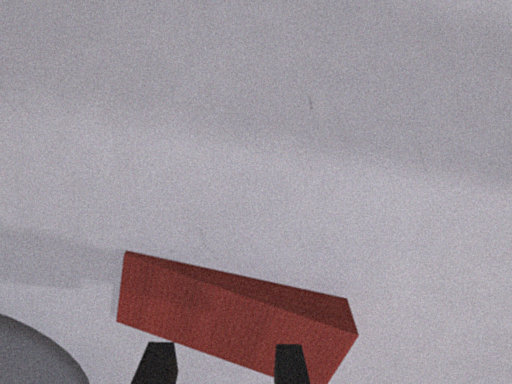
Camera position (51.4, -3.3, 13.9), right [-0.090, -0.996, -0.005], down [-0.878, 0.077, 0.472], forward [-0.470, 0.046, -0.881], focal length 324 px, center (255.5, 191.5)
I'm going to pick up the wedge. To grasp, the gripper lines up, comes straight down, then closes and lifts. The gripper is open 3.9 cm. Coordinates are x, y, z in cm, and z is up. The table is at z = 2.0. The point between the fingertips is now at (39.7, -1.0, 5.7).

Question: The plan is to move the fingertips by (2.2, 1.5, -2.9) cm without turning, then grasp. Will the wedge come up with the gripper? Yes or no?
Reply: No
